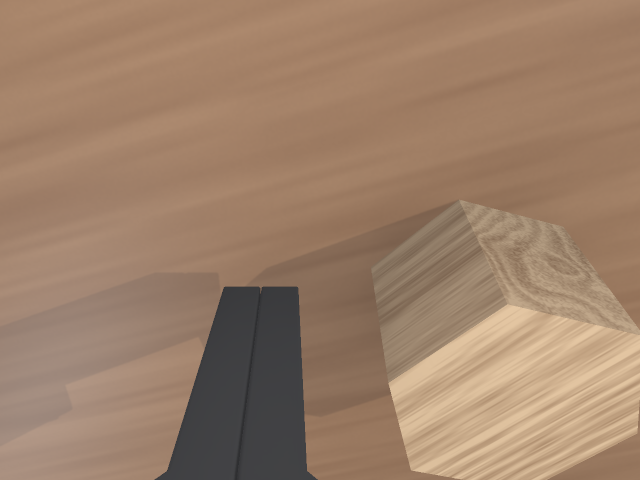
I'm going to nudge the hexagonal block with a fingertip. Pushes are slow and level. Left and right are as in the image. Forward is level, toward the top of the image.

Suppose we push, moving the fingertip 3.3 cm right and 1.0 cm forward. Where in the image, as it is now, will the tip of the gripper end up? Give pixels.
[436, 276]

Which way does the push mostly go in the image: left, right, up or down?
right

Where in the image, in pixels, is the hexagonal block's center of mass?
[491, 342]

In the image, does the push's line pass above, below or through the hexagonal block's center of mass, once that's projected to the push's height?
Above it

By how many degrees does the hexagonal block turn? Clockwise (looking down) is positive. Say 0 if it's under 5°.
25

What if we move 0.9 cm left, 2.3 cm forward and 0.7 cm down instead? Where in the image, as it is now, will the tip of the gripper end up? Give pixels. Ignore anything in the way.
[210, 196]

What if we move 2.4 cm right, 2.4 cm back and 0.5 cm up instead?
[380, 424]
